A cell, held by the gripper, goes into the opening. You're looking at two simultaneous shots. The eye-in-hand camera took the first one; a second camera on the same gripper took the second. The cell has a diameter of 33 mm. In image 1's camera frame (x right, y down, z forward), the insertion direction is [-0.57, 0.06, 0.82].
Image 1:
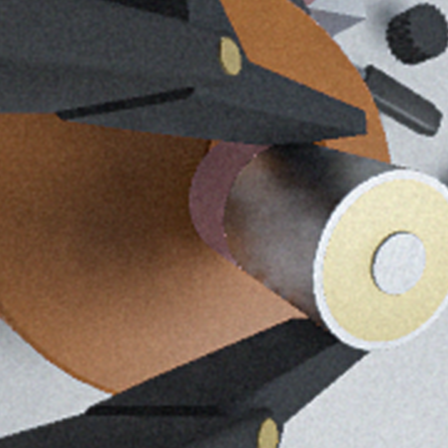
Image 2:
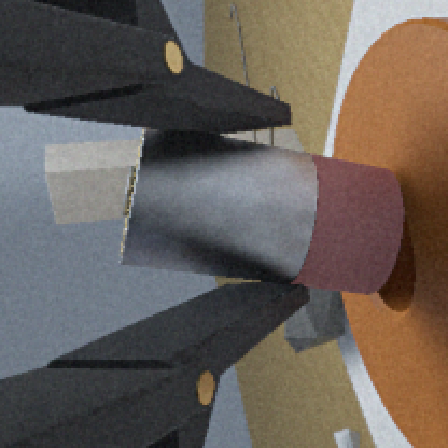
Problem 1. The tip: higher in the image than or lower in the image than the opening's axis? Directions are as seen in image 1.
Lower

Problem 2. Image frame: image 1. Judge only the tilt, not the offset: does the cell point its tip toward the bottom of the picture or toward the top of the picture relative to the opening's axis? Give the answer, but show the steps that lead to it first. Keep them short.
Tip at (253, 196)
50 mm back along its center line: (362, 246)
If it were straight, that would be at (363, 176)
The difference has a component of 67.9 px toward the bottom of the picture
At about 5.3 px/mm, that's 67.9 / 5.3 = 12.8 mm
Its tail end leans asin(12.8 / 50) = 15° that way, so its tip points toward the top of the picture
Answer: Up

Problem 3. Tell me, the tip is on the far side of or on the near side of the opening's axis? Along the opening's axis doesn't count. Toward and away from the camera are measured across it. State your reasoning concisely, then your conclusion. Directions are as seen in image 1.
Image 1: tip at (253, 196), opening at (271, 169)
Image 2: tip at (373, 230), opening at (382, 252)
Let g be the gap along the axis, d the offset away from image 1's camera, and s the offset downward in image 1
s ≈ 5.8 mm
In image 1 it looks -5.8 mm out along the axis: 0.44 g + 0.9 d - 0.03 s = -5.8
In image 2 it looks 1.3 mm out along the axis: 0.91 g + 0.41 d = 1.3
Solving: g = 5.4 mm, d = -8.9 mm
Answer: Near side
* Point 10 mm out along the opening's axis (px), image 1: (288, 165)
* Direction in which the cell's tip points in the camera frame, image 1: [-0.57, -0.20, 0.80]
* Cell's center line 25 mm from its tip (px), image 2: (282, 215)
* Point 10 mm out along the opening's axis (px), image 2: (348, 256)
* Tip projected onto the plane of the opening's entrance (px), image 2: (392, 228)
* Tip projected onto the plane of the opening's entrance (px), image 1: (245, 197)

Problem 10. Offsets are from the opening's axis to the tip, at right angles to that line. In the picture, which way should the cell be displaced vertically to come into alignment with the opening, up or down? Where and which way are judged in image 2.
Down

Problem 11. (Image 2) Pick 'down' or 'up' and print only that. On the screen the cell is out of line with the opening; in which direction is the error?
up
